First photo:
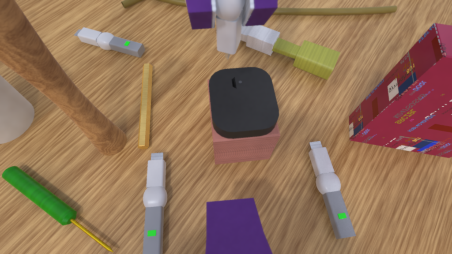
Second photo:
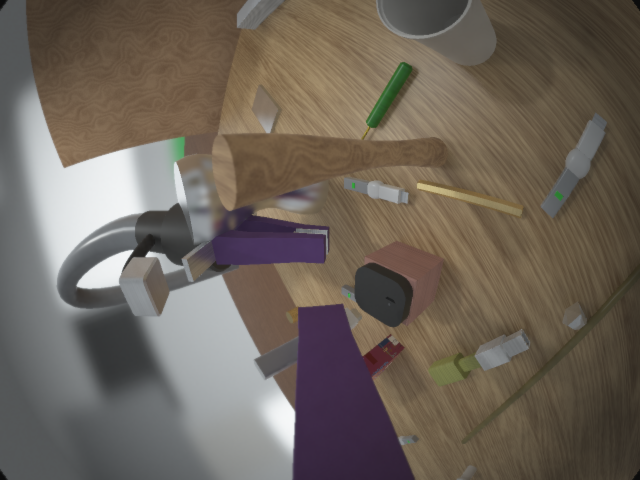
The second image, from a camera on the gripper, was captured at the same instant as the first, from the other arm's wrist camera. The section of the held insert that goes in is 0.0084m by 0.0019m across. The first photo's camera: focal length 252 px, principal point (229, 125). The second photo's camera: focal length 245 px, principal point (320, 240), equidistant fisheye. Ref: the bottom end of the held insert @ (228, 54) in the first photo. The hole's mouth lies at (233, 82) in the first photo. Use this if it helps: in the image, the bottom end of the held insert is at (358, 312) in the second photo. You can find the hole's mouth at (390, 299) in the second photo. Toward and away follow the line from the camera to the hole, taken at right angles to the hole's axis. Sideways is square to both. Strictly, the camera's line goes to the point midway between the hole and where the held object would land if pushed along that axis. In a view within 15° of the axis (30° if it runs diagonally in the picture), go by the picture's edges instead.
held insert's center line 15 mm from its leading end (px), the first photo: (229, 30)
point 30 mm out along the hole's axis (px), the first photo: (236, 46)
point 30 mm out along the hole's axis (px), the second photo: (359, 321)
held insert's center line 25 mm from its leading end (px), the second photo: (325, 333)
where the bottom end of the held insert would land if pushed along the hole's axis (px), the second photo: (387, 292)
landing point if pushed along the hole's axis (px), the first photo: (227, 87)

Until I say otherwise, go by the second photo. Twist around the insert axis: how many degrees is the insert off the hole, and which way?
24°, clockwise

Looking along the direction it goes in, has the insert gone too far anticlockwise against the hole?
No

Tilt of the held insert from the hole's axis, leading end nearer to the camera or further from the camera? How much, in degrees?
0°

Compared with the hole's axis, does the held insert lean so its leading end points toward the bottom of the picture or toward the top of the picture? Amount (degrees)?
0°

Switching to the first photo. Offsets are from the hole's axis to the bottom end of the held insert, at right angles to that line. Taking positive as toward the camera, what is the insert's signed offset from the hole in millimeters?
+3.5 mm

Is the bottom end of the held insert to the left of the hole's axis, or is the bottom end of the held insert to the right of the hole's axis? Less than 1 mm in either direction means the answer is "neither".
left

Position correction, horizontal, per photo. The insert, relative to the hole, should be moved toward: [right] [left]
Right
